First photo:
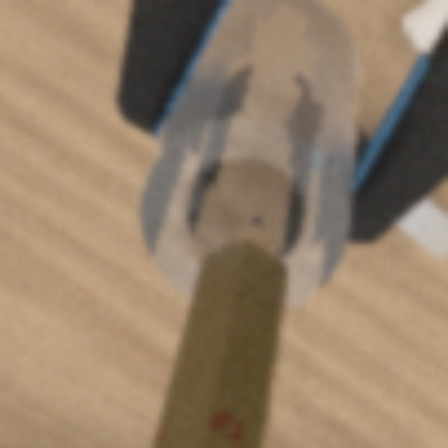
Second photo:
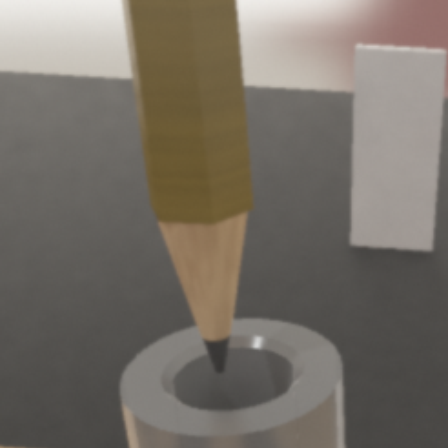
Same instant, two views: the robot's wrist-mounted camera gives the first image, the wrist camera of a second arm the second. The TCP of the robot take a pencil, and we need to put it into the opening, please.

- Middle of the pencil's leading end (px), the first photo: (257, 221)
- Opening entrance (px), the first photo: (244, 219)
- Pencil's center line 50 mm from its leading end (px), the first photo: (219, 405)
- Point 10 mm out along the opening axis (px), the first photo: (238, 250)
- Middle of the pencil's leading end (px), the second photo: (220, 370)
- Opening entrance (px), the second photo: (233, 370)
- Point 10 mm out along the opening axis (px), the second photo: (225, 292)
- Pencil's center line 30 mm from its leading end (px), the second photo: (190, 108)
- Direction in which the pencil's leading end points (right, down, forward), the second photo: [-0.01, 0.89, 0.45]
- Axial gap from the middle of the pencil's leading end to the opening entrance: 0.000 m
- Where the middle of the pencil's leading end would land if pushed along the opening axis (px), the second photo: (220, 373)
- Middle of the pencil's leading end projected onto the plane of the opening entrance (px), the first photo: (257, 220)
